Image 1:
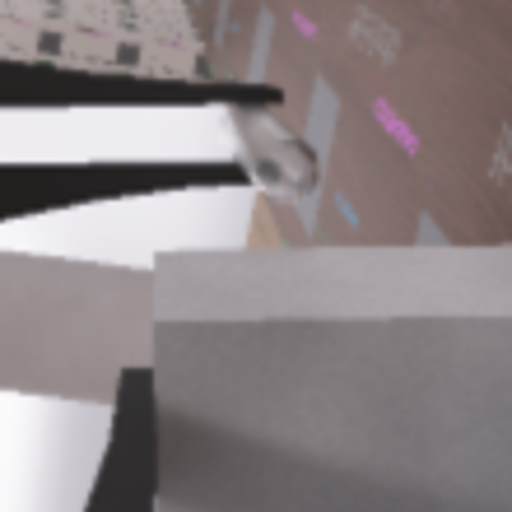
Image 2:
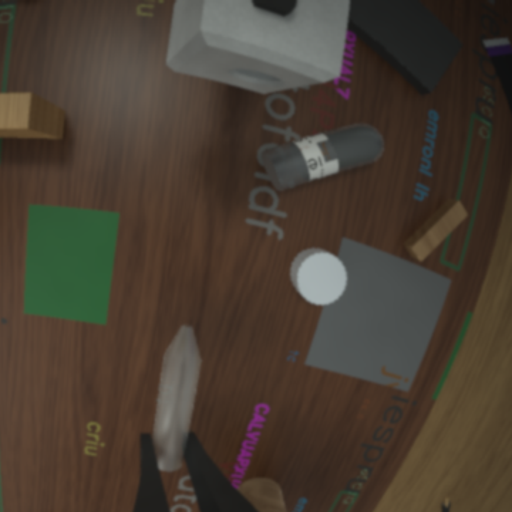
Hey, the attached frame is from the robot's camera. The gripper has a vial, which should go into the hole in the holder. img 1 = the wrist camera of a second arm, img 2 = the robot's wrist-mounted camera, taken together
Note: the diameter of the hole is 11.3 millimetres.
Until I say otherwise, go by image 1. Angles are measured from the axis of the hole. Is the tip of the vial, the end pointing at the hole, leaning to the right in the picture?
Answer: Yes
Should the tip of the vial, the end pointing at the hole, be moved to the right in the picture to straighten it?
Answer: No
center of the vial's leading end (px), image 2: [187, 325]
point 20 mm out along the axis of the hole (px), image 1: [312, 330]
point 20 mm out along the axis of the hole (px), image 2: [243, 155]
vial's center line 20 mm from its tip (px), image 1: [274, 156]
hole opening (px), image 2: [256, 77]
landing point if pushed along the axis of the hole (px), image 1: [365, 368]
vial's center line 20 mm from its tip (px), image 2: [177, 391]
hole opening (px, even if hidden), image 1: [330, 401]
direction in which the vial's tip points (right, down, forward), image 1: [0.12, 0.33, -0.93]
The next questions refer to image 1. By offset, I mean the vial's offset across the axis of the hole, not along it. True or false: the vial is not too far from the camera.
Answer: True
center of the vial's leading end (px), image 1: [303, 185]
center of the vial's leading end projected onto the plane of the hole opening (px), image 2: [235, 75]
